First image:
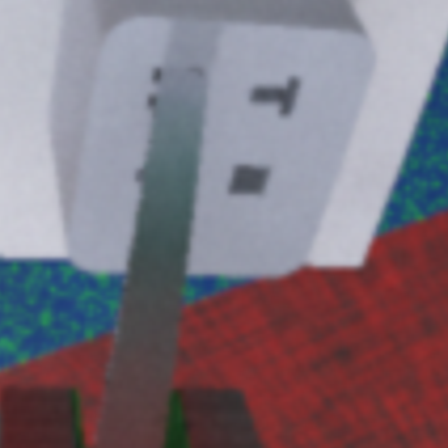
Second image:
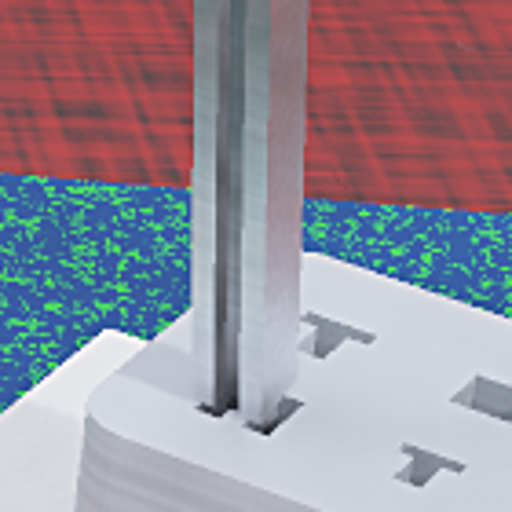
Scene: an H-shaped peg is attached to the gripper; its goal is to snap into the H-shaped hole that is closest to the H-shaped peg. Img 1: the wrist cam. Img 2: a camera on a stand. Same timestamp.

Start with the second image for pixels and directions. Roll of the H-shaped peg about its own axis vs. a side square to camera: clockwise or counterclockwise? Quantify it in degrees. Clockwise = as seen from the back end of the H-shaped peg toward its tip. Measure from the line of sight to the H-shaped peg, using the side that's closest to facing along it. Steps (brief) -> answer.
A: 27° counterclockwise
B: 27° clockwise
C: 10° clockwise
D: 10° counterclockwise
Across its tip, its midline runs from (209,376) to (279,402)
Square to the camera, that would run from (205,388) to (283,390)
So it's rolled about 27° clockwise
Answer: B
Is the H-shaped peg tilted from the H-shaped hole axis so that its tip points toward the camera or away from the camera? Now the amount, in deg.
Away, 14°
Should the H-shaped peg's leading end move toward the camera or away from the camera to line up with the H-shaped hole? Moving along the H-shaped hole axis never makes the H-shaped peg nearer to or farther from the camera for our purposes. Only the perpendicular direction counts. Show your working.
The second image: tip at (244,389), H-shaped hole at (249,406)
The first image: tip at (181,88), H-shaped hole at (174,89)
Let g be the gap along the axis, d the offset away from the second image's camera, and s the offset to the right in the second image
s ≈ -0.7 mm
In the second image it looks 1.4 mm out along the axis: 0.87 g + 0.5 d = 1.4
In the first image it looks 1.0 mm across the axis (right is positive): 1.0 d = 1.0
Solving: g = 1.0 mm, d = 1.0 mm
Answer: Toward
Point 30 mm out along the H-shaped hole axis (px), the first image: (211,223)
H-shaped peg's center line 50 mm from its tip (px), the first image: (147,324)
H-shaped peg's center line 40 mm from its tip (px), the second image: (250,52)
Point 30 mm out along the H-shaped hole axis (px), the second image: (291,116)
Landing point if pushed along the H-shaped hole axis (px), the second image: (243,399)
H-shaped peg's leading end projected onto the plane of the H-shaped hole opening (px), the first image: (180,84)
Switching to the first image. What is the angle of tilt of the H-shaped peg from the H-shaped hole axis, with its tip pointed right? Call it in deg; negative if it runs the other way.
14
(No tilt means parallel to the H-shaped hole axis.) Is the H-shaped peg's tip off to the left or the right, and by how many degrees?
The right, 14°
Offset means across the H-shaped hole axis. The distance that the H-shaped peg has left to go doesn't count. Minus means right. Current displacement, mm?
-1.0 mm
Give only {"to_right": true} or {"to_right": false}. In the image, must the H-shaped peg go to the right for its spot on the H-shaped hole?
{"to_right": false}
